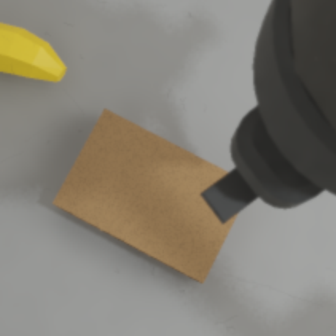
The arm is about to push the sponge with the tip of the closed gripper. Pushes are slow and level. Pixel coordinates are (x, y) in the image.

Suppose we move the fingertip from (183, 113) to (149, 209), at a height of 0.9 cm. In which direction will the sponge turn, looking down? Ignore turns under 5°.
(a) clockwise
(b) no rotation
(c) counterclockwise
b

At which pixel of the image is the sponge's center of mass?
(152, 196)

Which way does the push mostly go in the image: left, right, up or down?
down
